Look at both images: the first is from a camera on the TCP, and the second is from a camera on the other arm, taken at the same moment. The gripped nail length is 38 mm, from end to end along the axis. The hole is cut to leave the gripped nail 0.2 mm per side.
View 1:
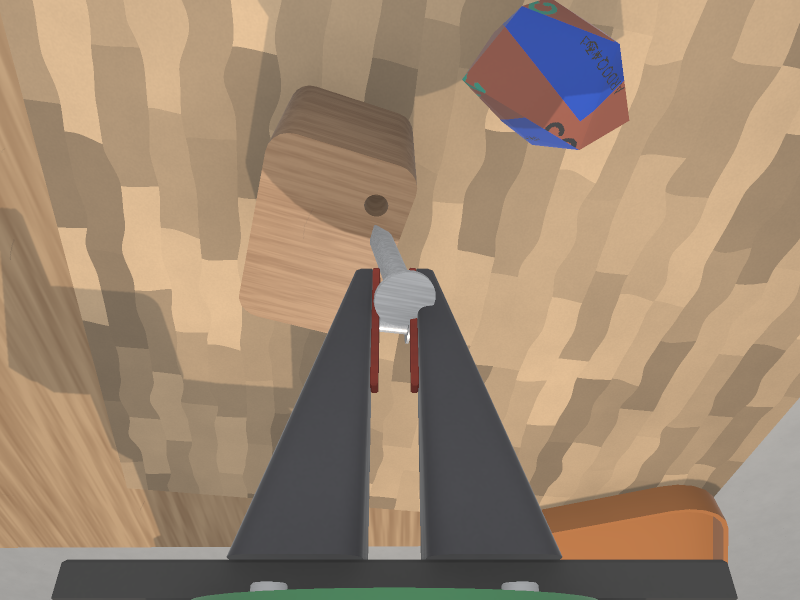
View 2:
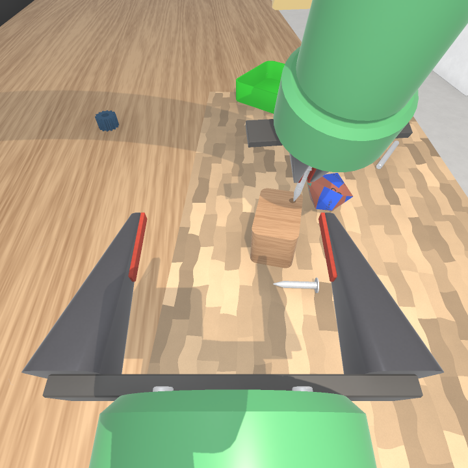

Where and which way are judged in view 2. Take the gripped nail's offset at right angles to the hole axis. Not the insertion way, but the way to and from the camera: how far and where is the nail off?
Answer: 4 mm too close to the camera
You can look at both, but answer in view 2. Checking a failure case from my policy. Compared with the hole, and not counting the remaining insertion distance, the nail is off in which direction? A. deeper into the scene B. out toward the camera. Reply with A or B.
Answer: B
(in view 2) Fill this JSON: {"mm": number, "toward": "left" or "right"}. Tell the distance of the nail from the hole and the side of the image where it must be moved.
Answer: {"mm": 1, "toward": "left"}
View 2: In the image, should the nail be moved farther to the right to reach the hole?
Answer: No
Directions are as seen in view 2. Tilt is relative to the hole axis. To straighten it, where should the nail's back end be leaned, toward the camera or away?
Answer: It should be leaned toward the camera.
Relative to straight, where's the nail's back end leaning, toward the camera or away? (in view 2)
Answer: It's leaning away from the camera.
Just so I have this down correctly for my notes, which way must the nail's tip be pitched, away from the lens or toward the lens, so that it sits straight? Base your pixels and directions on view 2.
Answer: Away
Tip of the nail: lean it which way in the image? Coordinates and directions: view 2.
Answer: Right
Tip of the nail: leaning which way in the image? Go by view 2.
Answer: Left
